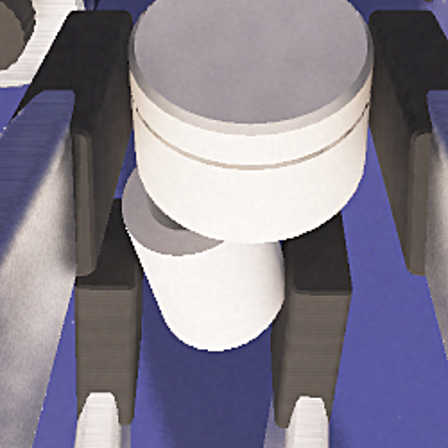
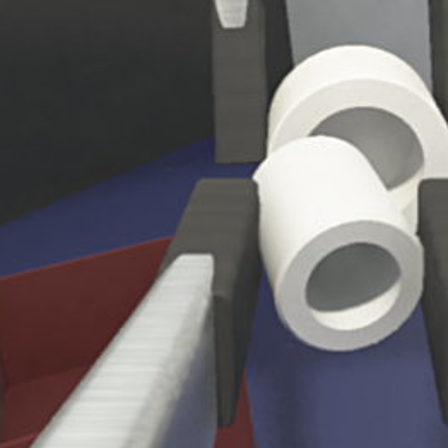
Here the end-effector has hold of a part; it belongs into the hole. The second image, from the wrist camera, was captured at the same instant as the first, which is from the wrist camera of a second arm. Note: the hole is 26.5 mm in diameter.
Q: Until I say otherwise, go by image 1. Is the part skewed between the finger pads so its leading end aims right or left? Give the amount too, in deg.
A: 14.6 deg left

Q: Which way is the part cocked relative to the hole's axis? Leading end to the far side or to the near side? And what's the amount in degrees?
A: 3.0 deg to the near side

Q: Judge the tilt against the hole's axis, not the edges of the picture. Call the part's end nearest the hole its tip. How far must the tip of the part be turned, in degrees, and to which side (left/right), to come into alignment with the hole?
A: 10.7 degrees, right

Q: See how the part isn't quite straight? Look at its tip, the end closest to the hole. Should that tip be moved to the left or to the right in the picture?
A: Right

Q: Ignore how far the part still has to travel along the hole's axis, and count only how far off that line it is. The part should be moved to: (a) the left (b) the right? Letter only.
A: b

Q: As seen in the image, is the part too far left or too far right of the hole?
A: Too far left

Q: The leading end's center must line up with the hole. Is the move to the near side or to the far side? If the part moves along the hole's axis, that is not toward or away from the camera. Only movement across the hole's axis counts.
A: near side

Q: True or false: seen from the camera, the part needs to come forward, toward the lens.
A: True
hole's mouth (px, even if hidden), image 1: (250, 145)
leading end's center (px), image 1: (191, 189)
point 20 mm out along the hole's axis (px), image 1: (250, 224)
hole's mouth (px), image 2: (361, 166)
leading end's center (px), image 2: (312, 197)
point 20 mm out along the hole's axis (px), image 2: (372, 210)
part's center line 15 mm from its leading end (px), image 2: (331, 238)
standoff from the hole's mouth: 12 mm
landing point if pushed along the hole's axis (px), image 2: (310, 172)
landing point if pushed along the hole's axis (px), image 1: (188, 142)

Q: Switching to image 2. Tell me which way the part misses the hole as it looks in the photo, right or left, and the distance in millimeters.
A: Left, 11 millimeters

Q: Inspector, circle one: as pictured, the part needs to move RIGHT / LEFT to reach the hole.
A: Right
